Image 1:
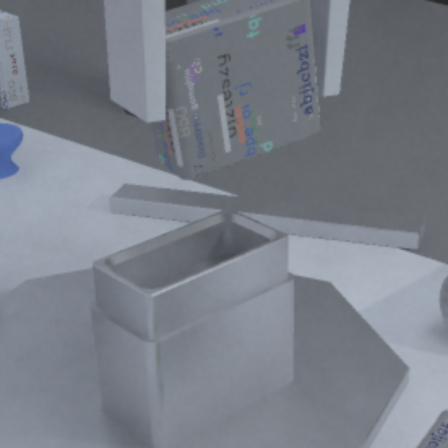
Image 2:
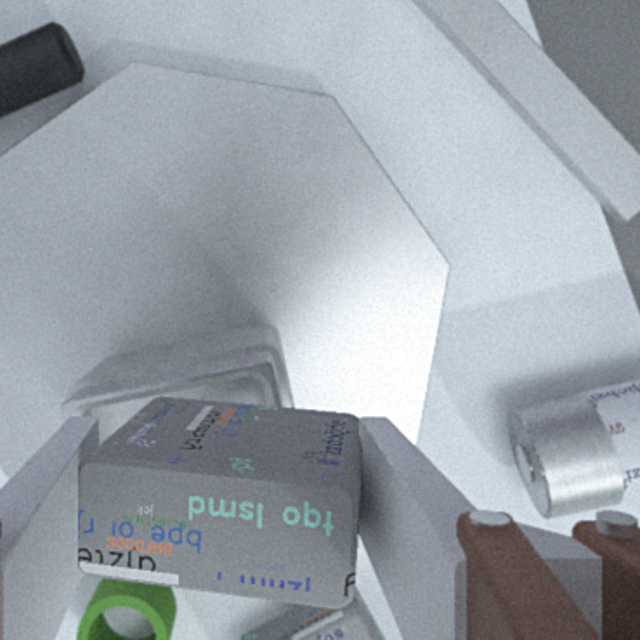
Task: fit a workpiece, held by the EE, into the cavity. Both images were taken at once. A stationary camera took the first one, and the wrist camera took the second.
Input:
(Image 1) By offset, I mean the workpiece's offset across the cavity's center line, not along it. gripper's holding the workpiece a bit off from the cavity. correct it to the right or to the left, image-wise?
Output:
to the left

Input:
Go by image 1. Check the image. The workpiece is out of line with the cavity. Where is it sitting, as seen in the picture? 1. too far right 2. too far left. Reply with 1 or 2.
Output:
1

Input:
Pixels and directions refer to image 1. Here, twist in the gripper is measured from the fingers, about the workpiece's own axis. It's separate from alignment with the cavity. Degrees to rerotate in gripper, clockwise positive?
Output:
-2°

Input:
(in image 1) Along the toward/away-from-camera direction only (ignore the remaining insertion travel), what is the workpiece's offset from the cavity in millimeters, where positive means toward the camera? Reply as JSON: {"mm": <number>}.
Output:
{"mm": -14.0}

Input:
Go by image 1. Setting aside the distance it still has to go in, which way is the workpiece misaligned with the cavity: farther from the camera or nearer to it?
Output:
Farther

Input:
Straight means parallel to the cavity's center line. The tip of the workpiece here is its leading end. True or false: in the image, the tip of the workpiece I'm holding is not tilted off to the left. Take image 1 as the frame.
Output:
True

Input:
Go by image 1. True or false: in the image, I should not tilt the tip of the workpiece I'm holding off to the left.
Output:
False

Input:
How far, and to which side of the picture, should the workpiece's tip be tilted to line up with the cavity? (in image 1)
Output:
6° to the left

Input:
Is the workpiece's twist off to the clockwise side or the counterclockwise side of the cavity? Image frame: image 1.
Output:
clockwise

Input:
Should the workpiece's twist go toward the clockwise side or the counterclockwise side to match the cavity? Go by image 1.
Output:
counterclockwise

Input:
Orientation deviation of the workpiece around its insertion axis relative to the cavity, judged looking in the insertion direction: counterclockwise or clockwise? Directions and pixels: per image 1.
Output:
clockwise

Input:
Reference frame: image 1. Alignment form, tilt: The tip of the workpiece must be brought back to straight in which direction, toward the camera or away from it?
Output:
The tip must be brought back 5° toward the camera.
